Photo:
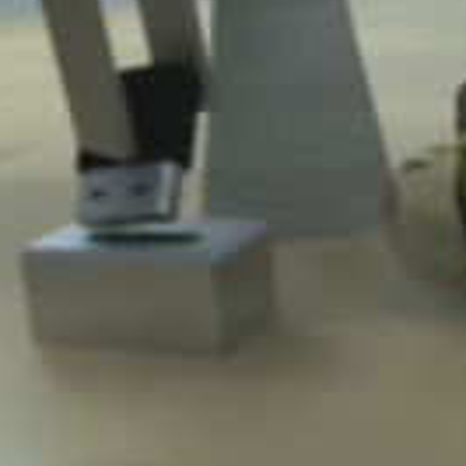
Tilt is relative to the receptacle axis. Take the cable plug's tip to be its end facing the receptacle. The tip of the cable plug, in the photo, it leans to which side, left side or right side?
left

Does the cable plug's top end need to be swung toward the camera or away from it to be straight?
The top end needs to be swung toward the camera.

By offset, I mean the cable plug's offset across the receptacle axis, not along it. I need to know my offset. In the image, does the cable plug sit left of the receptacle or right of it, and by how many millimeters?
Left of it, 3.4 mm

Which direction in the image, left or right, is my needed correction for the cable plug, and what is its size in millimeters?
Right, 3.4 mm
